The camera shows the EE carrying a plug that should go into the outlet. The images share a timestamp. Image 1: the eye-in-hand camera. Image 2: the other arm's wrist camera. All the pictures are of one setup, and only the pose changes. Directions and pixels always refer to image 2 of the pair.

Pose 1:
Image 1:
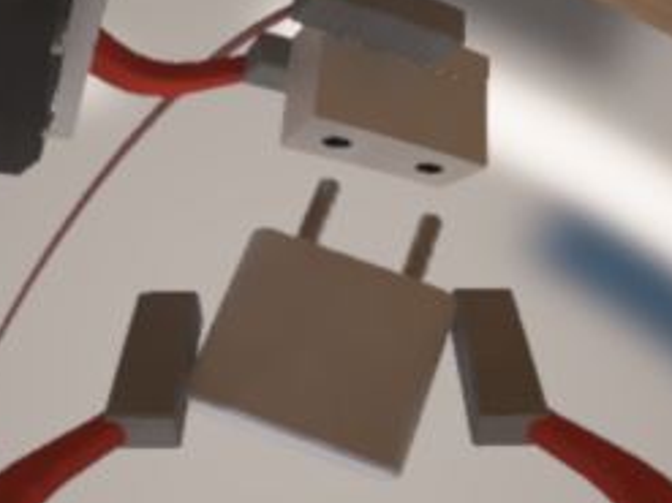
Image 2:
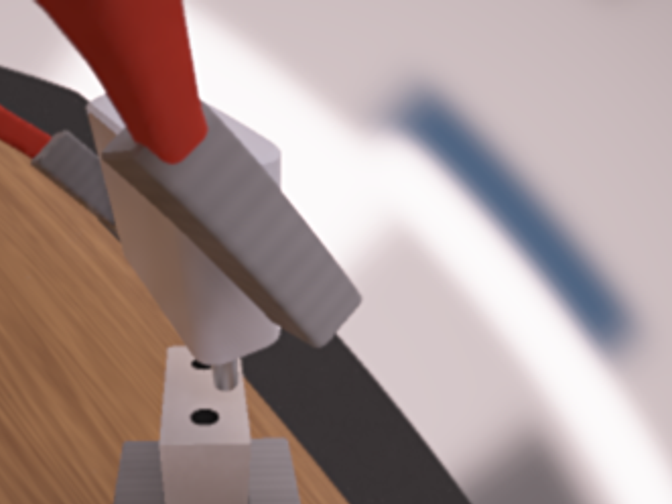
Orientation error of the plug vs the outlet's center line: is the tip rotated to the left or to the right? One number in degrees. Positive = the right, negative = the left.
4.2
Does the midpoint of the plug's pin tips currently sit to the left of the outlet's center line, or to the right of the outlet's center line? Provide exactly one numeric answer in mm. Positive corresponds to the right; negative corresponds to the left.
-0.1
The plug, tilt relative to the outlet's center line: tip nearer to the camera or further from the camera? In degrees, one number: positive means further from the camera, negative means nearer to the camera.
18.4
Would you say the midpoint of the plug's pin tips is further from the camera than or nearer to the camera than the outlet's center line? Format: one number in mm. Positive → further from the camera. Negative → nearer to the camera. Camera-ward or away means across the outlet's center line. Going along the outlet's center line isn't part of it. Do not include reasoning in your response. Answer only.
0.1
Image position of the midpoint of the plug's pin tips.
[202, 349]

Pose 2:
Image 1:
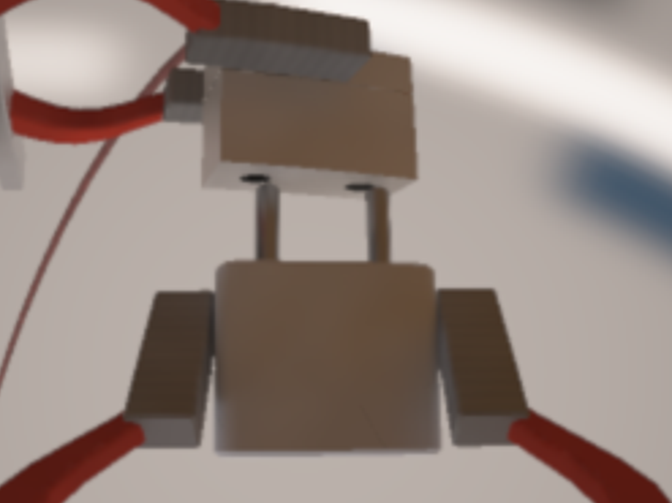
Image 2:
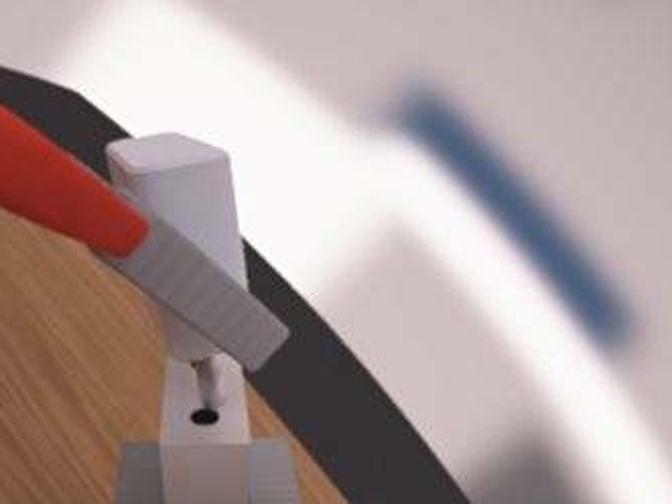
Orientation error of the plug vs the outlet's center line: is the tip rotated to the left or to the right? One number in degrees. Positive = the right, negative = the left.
6.8
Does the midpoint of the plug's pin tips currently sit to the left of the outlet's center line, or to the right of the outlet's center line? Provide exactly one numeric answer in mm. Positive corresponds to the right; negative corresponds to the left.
-0.7
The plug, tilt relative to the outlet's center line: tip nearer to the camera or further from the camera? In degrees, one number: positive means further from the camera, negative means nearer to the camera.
2.5
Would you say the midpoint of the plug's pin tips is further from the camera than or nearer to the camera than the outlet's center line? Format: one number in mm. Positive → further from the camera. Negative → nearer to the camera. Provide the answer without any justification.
2.4
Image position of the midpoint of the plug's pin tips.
[200, 377]

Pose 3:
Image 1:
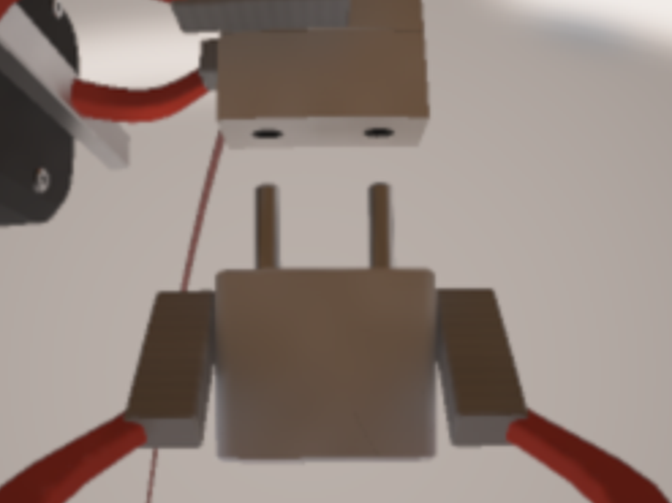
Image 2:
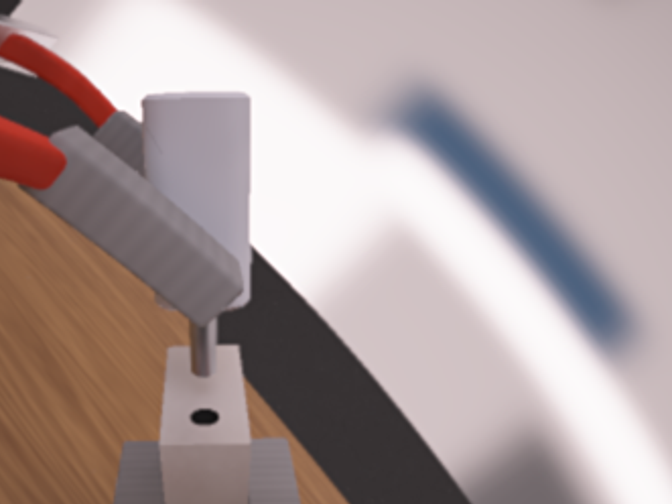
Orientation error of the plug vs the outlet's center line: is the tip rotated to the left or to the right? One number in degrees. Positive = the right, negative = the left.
0.0
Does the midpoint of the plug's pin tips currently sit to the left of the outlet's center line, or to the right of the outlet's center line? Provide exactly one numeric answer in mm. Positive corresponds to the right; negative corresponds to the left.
0.0
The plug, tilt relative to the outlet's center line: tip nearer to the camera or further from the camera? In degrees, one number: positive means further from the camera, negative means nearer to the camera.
0.0
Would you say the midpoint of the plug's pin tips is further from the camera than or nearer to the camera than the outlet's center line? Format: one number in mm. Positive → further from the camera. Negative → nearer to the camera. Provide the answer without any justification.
0.0
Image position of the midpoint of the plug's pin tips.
[203, 346]
